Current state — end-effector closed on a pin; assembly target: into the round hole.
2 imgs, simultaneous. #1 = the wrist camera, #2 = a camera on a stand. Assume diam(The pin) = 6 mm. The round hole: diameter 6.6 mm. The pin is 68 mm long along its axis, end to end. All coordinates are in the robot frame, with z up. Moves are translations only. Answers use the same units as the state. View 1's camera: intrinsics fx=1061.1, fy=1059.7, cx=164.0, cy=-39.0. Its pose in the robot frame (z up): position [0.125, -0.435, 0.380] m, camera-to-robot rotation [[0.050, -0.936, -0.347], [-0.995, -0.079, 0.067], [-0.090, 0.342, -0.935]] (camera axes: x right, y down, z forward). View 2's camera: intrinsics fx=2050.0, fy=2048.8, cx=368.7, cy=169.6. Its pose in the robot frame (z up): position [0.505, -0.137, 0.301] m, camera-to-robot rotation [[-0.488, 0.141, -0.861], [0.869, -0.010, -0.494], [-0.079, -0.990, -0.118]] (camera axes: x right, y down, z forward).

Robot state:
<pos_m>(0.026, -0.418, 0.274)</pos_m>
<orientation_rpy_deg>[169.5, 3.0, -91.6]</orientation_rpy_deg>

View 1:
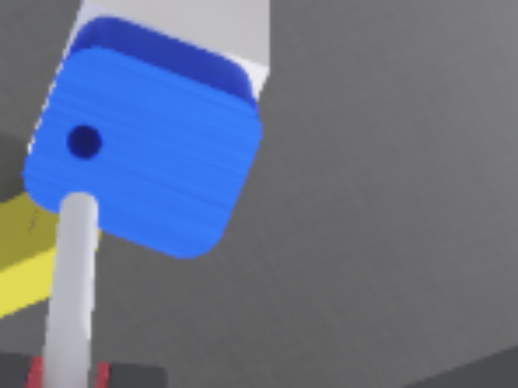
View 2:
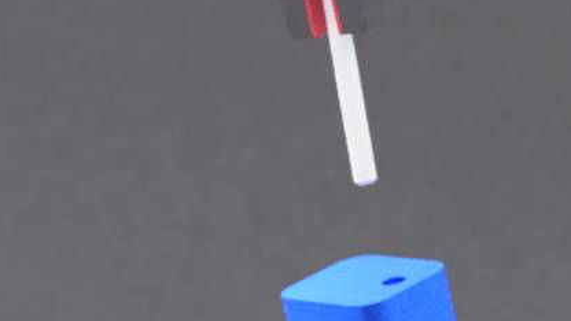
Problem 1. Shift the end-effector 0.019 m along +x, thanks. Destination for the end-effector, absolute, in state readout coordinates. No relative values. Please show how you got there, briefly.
Now at (0.026, -0.418, 0.274)
Move by (0.019, 0.000, 0.000)
x: 0.026 + 0.019 = 0.045
y: -0.418 + 0.000 = -0.418
z: 0.274 + 0.000 = 0.274
So: (0.045, -0.418, 0.274)
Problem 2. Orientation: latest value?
[169.5, 3.0, -91.6]
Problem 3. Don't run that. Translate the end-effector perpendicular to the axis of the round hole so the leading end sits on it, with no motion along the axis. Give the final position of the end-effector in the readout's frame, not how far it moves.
(0.026, -0.416, 0.274)
